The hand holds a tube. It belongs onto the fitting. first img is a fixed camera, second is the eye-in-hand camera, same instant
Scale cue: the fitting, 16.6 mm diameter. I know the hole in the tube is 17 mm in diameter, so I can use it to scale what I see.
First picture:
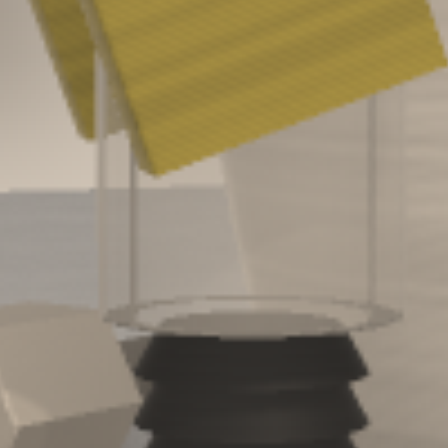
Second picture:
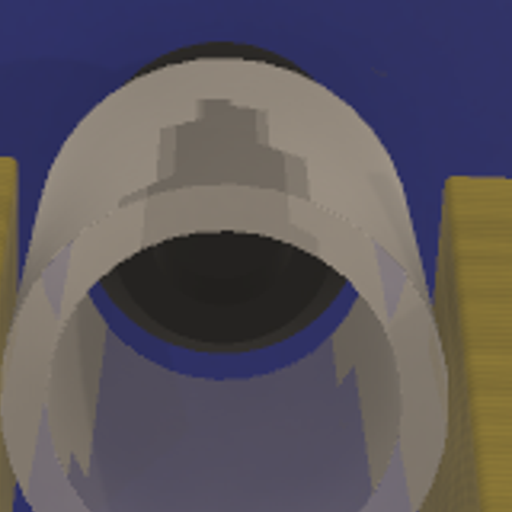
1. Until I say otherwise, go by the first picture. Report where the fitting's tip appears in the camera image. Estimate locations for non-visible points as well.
(251, 324)
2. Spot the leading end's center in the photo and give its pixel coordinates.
(251, 315)
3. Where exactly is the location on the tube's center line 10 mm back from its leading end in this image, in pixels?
(251, 173)
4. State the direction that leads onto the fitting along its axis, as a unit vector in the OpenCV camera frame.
[0.00, 1.00, 0.05]
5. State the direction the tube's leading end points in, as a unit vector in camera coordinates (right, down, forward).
[0.00, 1.00, 0.05]
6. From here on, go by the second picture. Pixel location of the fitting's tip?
(222, 236)
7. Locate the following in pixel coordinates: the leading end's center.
(223, 239)
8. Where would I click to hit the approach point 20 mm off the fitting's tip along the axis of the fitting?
(223, 356)
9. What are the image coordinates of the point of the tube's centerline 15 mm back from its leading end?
(223, 327)
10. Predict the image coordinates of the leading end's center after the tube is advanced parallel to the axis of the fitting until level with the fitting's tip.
(223, 236)
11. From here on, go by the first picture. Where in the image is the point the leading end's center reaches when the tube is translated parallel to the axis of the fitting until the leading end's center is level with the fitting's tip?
(251, 324)
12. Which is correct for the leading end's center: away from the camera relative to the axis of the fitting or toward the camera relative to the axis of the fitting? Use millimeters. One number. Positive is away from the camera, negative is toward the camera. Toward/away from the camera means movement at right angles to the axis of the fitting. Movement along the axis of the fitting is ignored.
0.0
